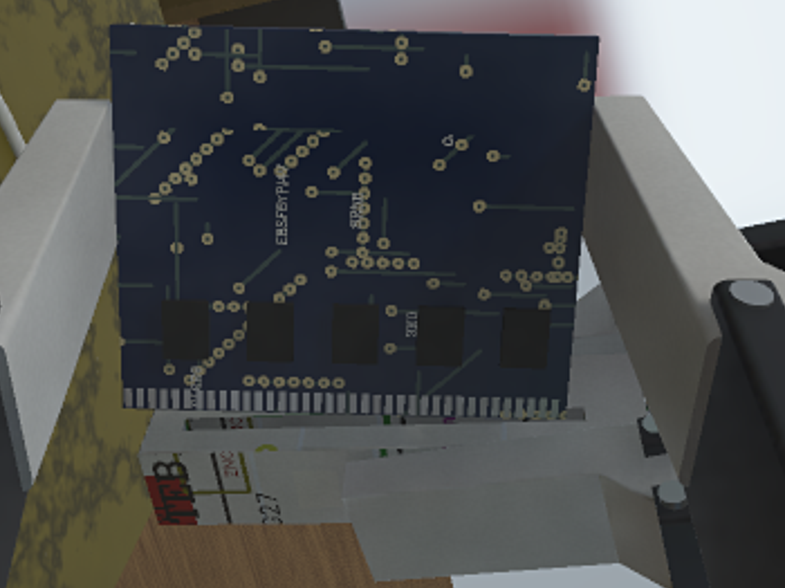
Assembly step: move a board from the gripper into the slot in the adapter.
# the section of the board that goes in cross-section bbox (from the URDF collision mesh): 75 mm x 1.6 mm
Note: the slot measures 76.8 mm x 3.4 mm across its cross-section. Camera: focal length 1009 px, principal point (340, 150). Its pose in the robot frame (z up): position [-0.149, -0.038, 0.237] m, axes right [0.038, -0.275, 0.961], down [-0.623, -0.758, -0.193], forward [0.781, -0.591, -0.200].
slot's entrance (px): (378, 419)
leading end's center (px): (344, 412)
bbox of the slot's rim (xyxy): [181, 407, 586, 430]
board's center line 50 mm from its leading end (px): (351, 126)
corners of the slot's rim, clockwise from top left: (185, 418), (584, 407), (586, 420), (181, 430)
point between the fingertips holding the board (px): (350, 160)
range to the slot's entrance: 19.9 cm
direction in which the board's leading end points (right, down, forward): [-0.02, 0.97, 0.26]
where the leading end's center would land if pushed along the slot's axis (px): (355, 480)
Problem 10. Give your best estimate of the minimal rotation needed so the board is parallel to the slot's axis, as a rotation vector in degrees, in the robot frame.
[-8, -1, 14]
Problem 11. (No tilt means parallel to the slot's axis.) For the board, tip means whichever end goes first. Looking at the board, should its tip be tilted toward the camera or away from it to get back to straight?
away
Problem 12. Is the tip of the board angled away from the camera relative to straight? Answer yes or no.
no
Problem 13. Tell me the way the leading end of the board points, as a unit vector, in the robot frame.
[-0.40, -0.88, -0.26]
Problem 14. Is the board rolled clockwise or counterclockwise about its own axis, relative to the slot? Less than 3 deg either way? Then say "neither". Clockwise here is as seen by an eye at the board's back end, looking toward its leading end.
counterclockwise
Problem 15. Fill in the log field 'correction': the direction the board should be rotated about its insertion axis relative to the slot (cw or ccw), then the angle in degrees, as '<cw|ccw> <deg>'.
cw 5.9
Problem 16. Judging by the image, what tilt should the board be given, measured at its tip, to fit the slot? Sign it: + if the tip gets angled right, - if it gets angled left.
9.6°
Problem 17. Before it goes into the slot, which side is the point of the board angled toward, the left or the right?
It's angled toward the left.
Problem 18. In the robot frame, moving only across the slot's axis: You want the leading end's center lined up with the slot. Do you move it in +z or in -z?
+z
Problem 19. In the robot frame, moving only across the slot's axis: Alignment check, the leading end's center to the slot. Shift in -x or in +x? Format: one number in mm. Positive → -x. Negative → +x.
-14.8
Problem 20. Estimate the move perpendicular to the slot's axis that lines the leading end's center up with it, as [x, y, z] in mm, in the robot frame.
[14.8, -3.2, 3.3]
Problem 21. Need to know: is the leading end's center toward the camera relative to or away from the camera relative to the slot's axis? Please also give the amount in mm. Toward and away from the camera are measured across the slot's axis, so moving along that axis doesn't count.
toward, 14.3 mm
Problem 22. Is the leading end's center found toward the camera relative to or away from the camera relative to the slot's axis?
toward
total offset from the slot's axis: 15.4 mm
